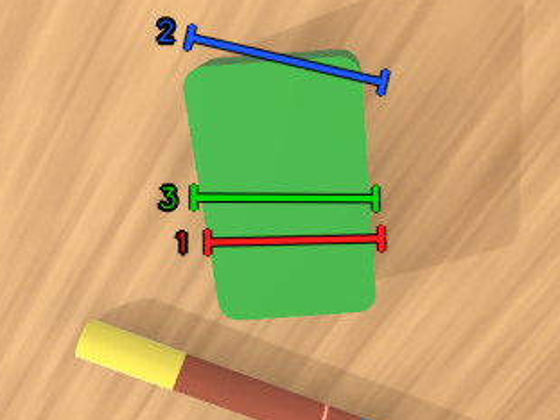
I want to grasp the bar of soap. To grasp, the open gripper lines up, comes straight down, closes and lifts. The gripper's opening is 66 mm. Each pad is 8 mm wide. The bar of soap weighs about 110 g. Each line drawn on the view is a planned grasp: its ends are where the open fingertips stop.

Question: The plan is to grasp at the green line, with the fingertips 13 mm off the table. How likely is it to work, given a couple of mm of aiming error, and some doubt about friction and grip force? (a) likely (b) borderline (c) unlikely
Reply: a
